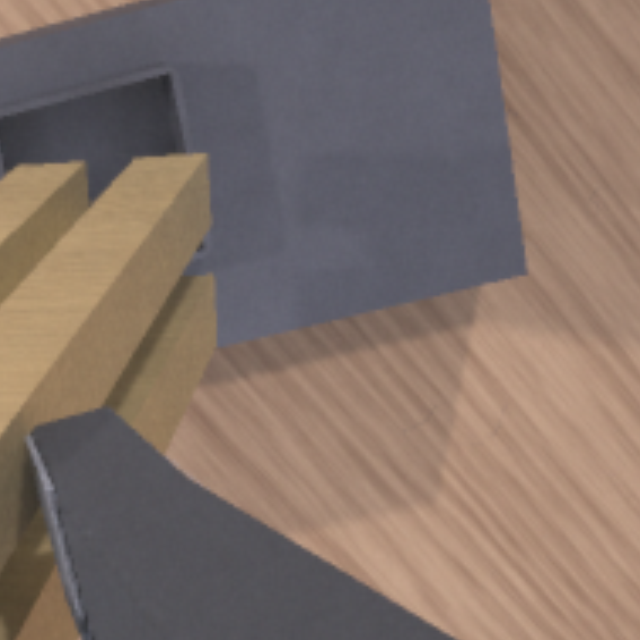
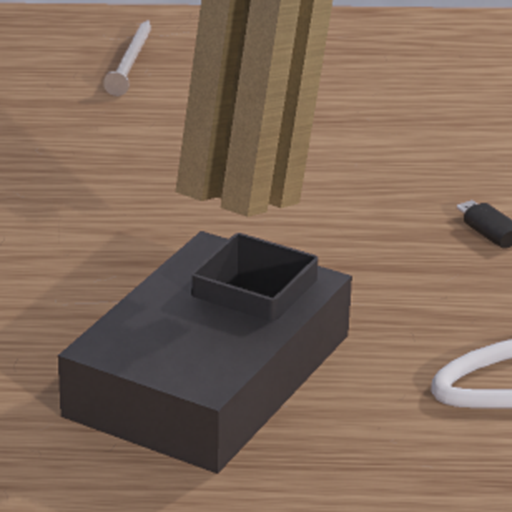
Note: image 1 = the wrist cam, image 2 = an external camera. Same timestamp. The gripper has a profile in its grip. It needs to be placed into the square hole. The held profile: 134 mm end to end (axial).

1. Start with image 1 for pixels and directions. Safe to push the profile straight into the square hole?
No. Swing the profile's back end 15 deg right and 4 deg up in the image, pivoting on its tip. Twist it 8 deg counterclockwise, as seen from its back end. Move the profile 0.2 cm left and 0.7 cm up in the image. Then push it straight in.
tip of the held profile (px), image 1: [117, 254]
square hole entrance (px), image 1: [100, 185]
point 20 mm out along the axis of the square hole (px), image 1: [107, 203]
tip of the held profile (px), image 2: [237, 197]
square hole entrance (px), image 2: [255, 265]
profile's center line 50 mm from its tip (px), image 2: [260, 49]
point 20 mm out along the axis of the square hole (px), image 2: [256, 214]
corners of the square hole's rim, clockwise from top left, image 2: [194, 273], [238, 234], [315, 257], [273, 298]
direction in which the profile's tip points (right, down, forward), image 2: [-0.12, 0.91, 0.41]
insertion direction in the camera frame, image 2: [0.02, 0.80, 0.61]
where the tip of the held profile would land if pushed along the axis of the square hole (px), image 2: [236, 259]
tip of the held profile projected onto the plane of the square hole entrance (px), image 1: [107, 228]
